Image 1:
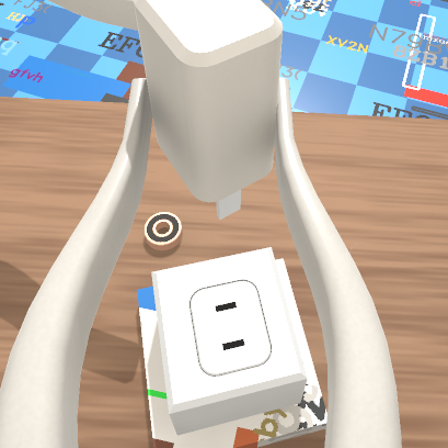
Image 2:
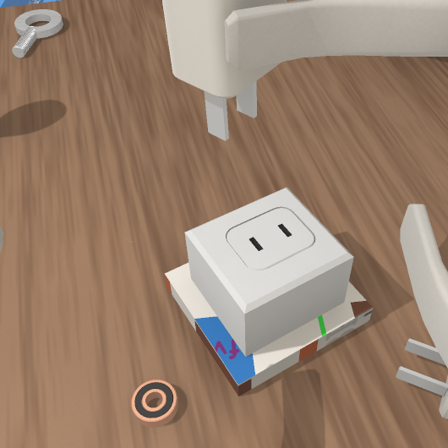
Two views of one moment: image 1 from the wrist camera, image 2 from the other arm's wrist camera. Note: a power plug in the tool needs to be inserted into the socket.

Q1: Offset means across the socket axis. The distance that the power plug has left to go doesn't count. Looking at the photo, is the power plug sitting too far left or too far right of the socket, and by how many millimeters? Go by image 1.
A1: Too far left, 2 mm
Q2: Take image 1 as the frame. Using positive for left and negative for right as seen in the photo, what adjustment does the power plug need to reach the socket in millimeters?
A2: -2 mm
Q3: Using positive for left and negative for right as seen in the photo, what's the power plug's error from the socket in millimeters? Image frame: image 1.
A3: +2 mm
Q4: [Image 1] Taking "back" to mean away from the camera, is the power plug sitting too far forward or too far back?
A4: too far back
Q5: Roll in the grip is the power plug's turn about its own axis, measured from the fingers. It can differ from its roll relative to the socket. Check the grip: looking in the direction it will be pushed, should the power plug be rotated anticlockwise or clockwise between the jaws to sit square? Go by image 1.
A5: It should be rotated clockwise between the jaws.
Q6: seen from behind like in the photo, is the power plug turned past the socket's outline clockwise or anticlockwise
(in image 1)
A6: anticlockwise
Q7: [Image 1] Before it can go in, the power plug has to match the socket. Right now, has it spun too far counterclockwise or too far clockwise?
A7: counterclockwise
